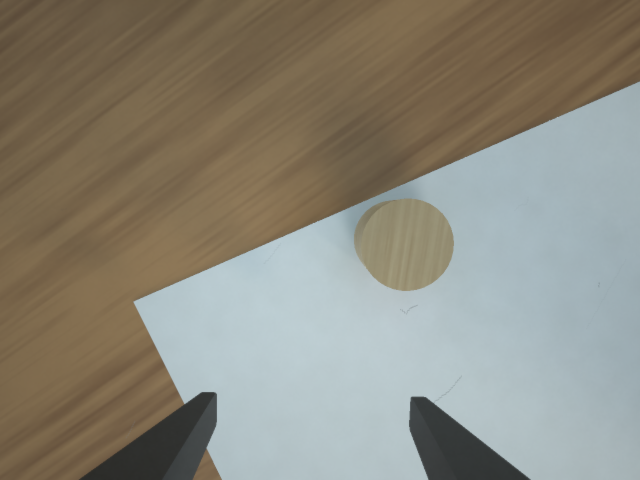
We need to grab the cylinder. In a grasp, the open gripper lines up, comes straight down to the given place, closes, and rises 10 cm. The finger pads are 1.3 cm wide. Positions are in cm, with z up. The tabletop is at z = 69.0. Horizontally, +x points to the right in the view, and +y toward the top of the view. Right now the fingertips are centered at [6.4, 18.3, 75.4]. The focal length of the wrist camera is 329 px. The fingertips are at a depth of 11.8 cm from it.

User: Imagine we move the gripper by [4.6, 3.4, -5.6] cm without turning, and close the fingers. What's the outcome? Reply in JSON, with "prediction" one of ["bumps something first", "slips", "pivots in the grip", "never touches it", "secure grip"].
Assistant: {"prediction": "slips"}
